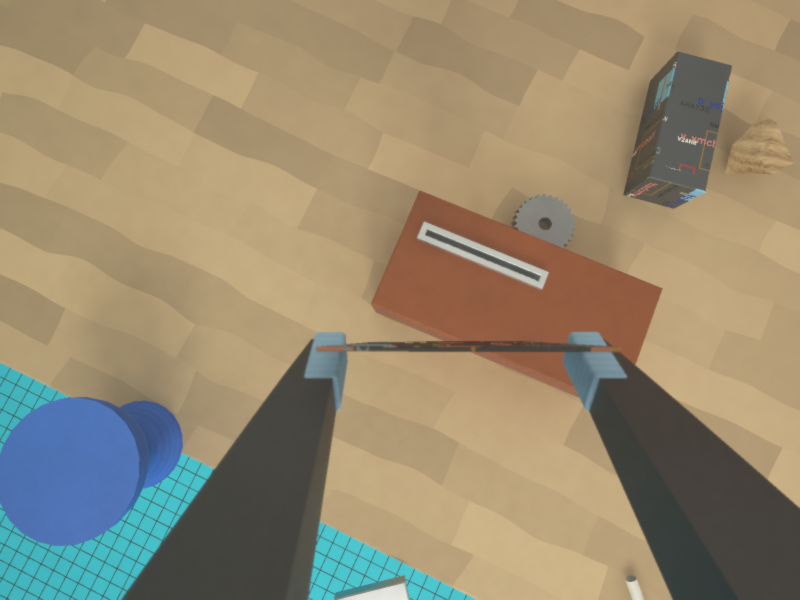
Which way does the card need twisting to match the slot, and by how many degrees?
Clockwise, 23°
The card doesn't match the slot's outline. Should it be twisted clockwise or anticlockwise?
clockwise
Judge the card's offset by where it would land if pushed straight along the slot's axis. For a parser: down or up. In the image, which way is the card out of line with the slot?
down
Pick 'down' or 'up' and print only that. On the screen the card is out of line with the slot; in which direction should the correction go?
up
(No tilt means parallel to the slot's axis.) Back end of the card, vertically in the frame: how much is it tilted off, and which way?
2°, down
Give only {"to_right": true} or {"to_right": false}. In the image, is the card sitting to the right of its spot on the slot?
{"to_right": false}
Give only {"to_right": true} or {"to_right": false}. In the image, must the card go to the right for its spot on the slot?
{"to_right": true}
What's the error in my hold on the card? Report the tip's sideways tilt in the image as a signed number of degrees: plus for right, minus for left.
5°
